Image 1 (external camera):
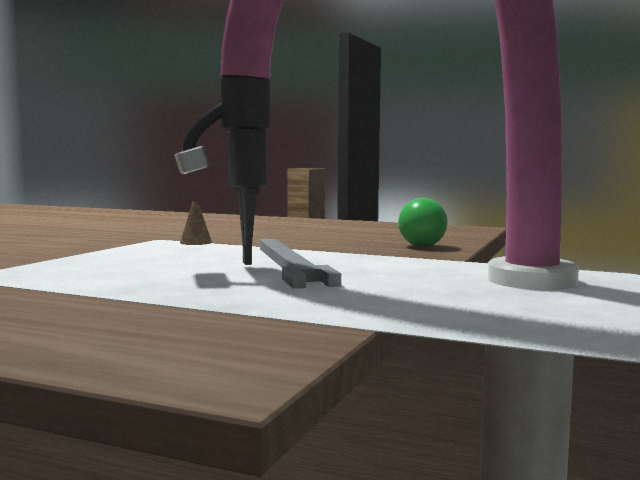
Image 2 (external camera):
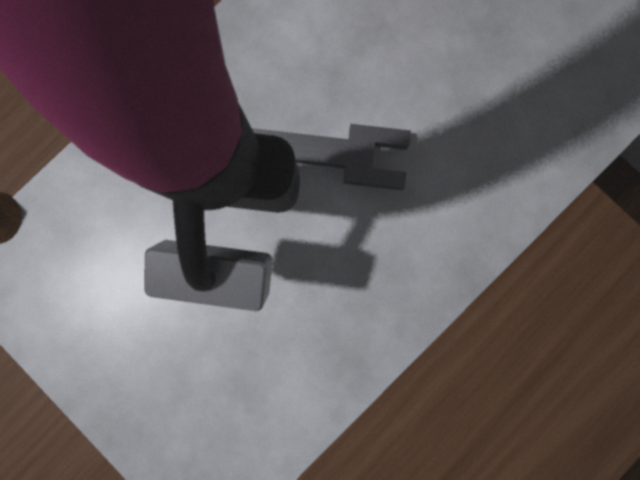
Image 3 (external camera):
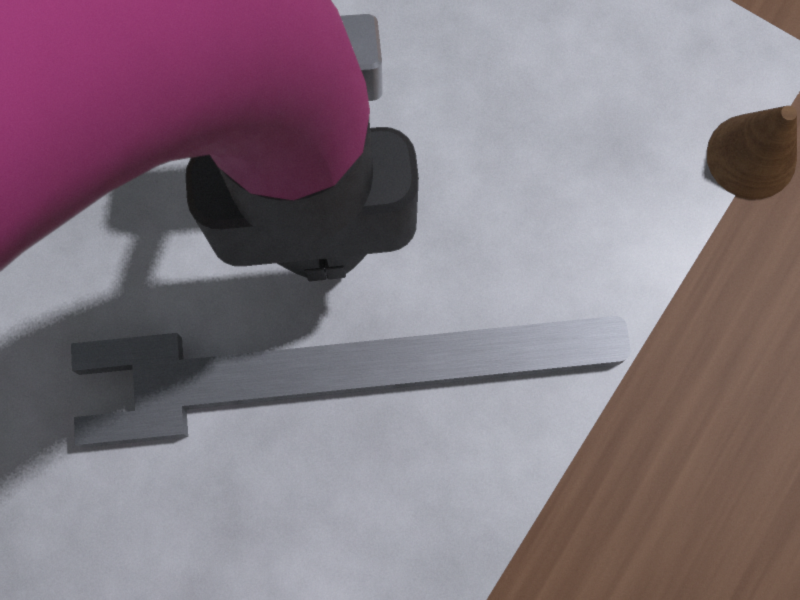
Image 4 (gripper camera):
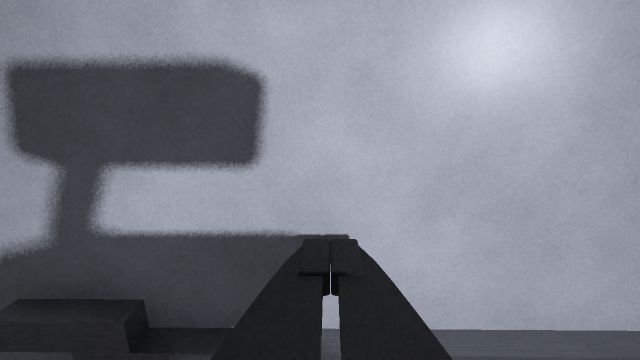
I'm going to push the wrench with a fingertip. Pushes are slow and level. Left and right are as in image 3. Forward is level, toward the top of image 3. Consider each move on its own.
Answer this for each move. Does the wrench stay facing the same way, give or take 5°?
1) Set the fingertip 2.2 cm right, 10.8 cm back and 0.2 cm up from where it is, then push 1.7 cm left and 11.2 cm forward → No.
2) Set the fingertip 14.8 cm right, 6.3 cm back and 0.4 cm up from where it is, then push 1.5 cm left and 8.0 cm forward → No.
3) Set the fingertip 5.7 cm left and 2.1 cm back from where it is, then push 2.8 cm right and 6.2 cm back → No.
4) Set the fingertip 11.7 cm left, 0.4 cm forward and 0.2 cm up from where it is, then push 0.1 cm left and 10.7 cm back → No.
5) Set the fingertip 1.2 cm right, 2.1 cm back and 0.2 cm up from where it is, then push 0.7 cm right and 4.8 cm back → No.
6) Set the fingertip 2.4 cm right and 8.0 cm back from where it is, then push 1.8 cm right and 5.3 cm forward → No.
